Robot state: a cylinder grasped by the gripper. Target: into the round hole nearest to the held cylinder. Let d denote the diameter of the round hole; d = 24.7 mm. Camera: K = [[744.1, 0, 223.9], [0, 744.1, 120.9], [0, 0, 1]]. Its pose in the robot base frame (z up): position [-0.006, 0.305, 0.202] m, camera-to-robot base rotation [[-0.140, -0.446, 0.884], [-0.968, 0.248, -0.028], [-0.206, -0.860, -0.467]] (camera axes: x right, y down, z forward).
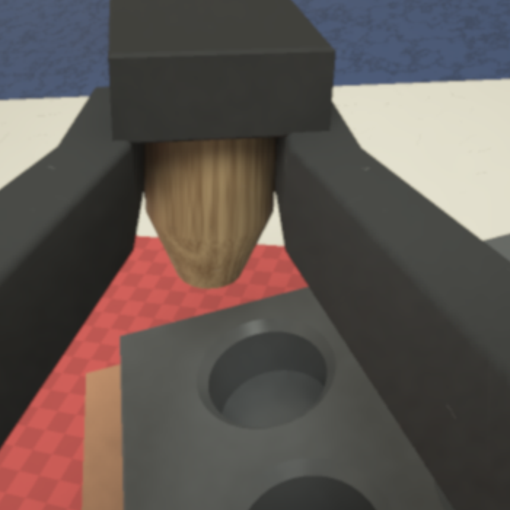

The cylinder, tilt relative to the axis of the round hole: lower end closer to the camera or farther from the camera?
Closer

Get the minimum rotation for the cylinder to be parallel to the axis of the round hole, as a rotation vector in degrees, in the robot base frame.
[-13, -3, 0]

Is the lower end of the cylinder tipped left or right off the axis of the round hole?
Left

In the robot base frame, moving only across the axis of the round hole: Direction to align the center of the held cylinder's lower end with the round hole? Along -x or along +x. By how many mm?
+x, 4.9 mm

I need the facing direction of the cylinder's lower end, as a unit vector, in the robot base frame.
[-0.05, 0.23, -0.97]

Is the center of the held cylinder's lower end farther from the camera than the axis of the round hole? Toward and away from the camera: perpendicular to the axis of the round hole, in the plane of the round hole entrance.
No

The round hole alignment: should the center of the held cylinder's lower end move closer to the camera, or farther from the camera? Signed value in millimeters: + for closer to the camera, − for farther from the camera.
-4.8
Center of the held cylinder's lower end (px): (209, 268)
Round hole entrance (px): (265, 369)
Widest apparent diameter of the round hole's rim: 121 px
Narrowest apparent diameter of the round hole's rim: 92 px
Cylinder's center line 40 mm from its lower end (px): (210, 53)
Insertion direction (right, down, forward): [0.21, 0.86, 0.47]
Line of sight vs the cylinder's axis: 55°
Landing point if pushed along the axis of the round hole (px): (244, 394)
